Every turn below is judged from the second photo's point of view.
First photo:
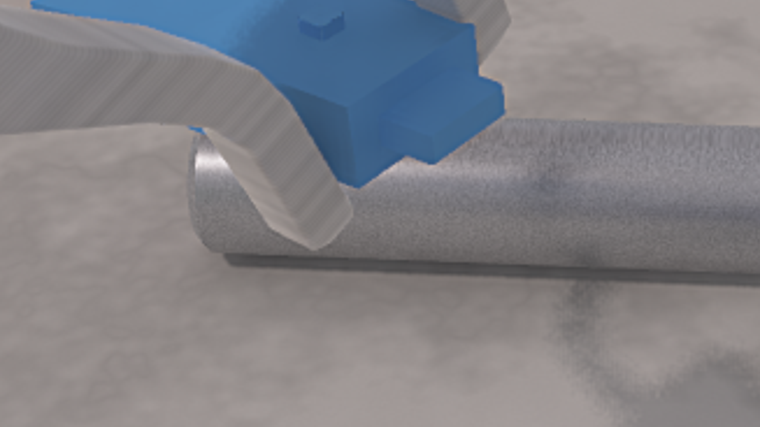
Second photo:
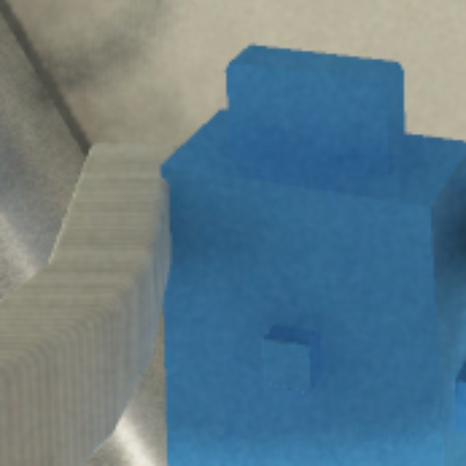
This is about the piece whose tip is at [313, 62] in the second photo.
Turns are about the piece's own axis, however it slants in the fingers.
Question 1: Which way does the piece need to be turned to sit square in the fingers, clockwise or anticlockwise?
anticlockwise

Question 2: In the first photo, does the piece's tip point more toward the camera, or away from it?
toward
